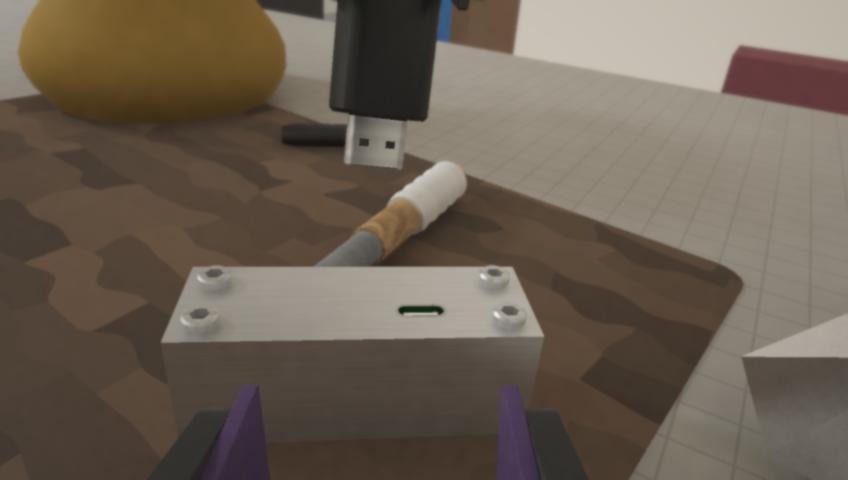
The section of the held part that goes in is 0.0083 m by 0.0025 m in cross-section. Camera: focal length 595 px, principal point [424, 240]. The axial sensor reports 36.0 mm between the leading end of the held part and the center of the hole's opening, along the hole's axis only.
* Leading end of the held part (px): [373, 166]
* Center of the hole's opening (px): [421, 310]
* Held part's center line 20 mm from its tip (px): [388, 17]
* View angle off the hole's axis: 54°
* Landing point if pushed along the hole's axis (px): [367, 363]
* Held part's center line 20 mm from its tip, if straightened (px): [377, 17]
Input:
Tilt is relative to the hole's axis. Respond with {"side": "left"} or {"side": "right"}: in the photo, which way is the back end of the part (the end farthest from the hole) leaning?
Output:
{"side": "right"}
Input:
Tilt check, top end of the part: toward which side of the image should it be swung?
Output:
Left
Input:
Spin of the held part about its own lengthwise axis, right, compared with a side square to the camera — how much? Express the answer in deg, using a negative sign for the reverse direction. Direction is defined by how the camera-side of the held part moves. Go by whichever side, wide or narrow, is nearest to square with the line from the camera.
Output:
10
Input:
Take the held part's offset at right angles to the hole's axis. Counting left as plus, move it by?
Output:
-9.2 mm
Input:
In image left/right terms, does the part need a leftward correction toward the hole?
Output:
No
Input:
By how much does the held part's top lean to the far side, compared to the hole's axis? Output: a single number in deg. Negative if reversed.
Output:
16
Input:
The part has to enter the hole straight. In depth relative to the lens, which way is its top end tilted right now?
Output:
Away from the lens
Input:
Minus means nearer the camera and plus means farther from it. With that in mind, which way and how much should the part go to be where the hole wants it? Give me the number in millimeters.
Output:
+16.2 mm
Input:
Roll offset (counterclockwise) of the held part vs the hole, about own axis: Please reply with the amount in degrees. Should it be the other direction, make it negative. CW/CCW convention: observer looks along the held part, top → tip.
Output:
6
